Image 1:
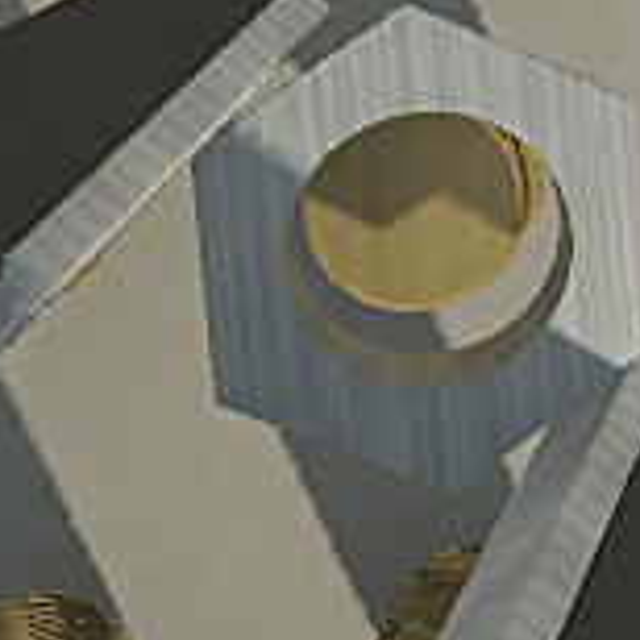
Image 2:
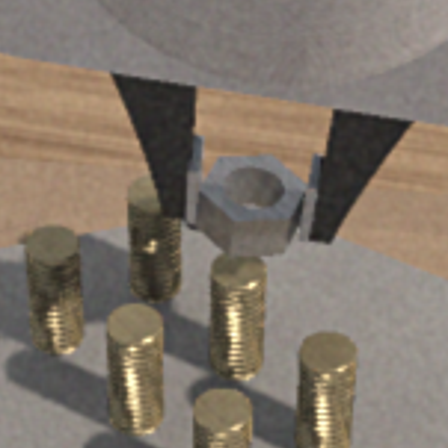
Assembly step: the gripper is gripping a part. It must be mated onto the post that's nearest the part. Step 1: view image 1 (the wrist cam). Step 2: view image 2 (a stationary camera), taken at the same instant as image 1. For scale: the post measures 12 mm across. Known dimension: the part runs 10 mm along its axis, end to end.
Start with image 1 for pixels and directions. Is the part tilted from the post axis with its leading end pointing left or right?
Left
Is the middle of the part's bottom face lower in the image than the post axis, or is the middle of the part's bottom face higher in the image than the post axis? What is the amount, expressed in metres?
Lower, 0.0005 m
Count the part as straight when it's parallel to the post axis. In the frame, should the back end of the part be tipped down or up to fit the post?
up
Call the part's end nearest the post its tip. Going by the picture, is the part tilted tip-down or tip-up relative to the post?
tip-up
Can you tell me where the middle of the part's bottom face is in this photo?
[429, 226]
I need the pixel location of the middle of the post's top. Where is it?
[413, 203]
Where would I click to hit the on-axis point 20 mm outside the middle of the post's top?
[374, 227]
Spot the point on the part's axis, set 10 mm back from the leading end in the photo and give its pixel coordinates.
[430, 248]
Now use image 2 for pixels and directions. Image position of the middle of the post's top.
[238, 268]
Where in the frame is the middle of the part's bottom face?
[247, 224]
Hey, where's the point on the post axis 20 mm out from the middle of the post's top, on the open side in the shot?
[240, 196]
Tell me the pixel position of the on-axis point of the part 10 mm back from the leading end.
[253, 188]
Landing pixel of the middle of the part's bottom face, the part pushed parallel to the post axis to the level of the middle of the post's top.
[246, 266]
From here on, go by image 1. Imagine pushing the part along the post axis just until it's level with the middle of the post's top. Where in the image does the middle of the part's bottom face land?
[447, 212]
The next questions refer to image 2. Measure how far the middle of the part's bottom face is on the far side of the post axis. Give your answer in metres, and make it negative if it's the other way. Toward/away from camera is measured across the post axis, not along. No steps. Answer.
+0.0006
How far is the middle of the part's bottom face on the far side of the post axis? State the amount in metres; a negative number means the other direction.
+0.0006
